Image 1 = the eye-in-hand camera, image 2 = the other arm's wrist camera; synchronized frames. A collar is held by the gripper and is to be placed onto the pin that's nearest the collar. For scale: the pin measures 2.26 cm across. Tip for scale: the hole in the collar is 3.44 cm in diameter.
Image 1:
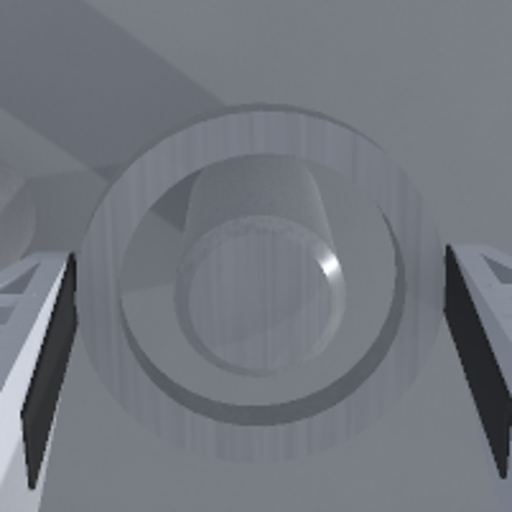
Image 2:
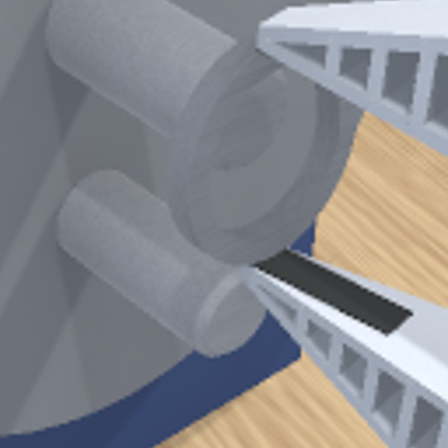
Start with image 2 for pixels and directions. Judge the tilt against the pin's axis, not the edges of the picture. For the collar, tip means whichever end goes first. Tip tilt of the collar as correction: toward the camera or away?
As correction, the tip should be tilted 3° toward the camera.
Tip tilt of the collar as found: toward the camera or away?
As found, the tip is tilted 3° away from the camera.
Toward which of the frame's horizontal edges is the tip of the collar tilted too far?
Toward the bottom edge
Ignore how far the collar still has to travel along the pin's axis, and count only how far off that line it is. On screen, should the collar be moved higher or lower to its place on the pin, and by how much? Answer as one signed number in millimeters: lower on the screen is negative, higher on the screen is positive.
+3 mm
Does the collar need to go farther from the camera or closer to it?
Farther from the camera, by 4 mm.
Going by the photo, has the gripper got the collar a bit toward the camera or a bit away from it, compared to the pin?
A bit toward the camera, 4 mm.
